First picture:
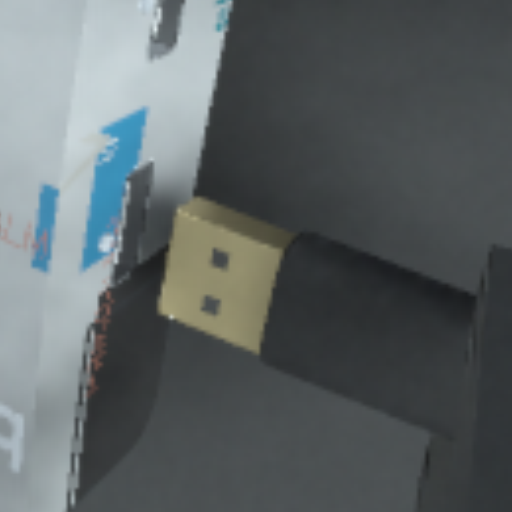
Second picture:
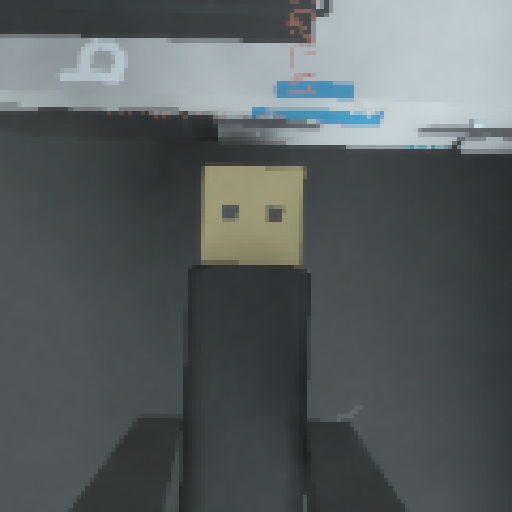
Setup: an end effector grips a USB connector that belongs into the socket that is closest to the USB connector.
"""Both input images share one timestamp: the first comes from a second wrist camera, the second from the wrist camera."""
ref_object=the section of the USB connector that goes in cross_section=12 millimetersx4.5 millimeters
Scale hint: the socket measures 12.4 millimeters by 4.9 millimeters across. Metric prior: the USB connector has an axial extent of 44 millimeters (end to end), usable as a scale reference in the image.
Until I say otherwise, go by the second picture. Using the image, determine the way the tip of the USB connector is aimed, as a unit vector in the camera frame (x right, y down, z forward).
[0.04, -0.99, 0.10]
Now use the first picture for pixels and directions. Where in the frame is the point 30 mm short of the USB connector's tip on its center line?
[449, 363]
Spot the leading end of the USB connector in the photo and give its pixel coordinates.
[175, 254]
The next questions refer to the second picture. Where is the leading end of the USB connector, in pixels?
[253, 167]
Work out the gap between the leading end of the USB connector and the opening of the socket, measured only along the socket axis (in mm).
5.4 mm
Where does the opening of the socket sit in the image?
[267, 123]
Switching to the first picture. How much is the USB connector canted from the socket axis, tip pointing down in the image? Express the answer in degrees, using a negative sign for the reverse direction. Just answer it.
0.4
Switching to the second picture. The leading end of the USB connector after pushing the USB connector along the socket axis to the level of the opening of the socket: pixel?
[255, 123]
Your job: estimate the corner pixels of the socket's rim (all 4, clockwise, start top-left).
[215, 117], [319, 121], [317, 128], [216, 125]
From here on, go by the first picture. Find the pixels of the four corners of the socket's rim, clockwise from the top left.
[127, 176], [152, 162], [135, 267], [111, 285]
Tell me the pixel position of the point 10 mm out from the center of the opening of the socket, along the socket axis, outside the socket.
[216, 258]
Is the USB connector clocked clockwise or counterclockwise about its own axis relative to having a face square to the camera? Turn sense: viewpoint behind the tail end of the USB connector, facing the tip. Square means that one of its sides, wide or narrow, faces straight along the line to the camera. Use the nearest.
Counterclockwise
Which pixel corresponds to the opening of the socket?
[131, 224]
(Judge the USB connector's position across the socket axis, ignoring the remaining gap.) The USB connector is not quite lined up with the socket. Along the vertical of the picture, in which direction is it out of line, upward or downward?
Downward
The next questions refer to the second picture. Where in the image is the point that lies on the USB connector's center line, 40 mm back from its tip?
[241, 501]
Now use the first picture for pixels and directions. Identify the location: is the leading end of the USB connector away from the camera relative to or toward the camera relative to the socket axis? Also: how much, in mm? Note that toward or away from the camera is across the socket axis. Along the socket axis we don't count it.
Away, 1.0 mm
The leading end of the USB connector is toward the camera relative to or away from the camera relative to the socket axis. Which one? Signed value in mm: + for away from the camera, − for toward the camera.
1.0
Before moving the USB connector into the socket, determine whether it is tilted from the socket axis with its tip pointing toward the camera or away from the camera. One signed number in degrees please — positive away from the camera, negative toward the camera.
-1.1
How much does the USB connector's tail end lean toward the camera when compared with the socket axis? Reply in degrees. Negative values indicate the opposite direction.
-1.1
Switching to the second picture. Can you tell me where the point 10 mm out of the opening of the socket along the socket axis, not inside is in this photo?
[264, 205]
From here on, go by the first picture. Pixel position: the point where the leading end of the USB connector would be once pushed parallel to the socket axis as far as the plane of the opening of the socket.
[130, 235]
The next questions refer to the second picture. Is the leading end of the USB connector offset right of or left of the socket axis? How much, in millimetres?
Left, 1.5 mm
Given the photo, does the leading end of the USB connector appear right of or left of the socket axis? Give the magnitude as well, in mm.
Left, 1.5 mm
